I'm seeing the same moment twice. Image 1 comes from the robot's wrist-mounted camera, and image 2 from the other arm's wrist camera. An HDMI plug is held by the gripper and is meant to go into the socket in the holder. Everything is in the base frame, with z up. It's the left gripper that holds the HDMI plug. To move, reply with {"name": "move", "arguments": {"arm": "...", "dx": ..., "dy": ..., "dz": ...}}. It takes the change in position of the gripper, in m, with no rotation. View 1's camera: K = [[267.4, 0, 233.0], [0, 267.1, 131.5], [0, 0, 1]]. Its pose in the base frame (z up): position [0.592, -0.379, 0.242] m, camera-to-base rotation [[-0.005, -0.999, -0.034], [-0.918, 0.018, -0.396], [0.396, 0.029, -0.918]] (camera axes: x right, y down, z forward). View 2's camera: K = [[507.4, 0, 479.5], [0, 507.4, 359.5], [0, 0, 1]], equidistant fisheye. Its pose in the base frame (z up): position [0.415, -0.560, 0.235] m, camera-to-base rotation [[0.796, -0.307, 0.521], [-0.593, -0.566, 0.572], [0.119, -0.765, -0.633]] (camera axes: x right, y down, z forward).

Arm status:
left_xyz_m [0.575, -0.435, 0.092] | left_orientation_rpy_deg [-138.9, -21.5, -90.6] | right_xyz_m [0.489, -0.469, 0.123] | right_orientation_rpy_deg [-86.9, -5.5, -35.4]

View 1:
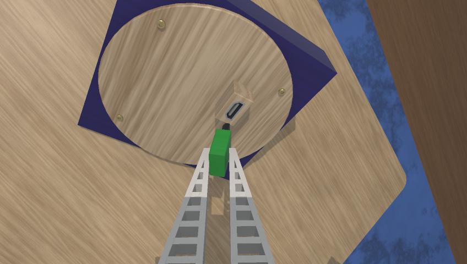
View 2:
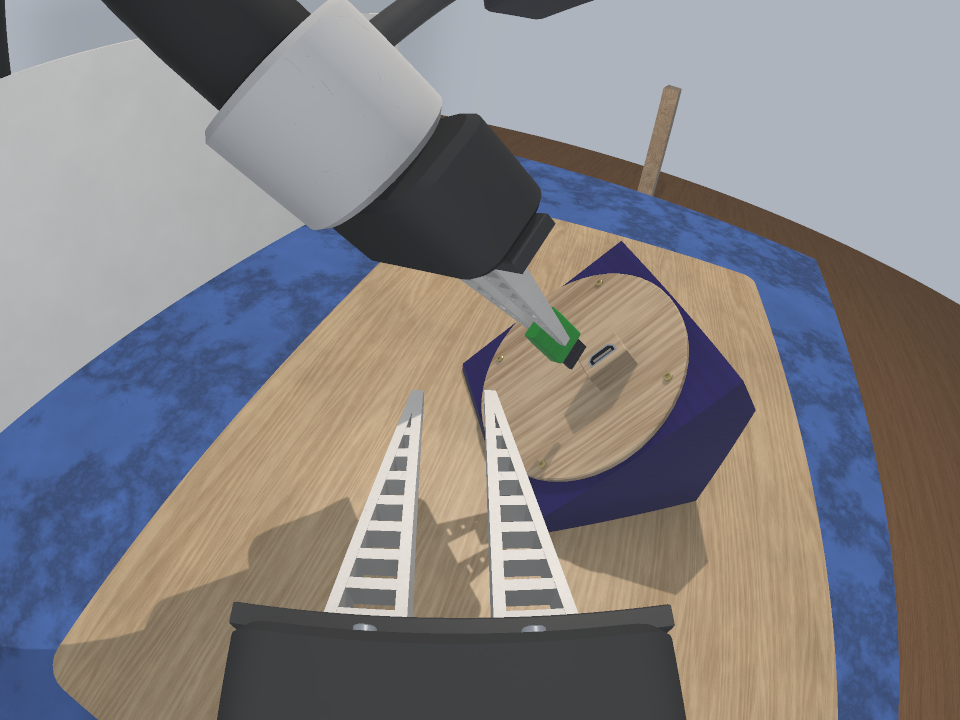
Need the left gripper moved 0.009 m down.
{"name": "move", "arguments": {"arm": "left", "dx": 0.000, "dy": 0.000, "dz": -0.009}}
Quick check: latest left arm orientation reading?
[-138.9, -21.5, -90.6]
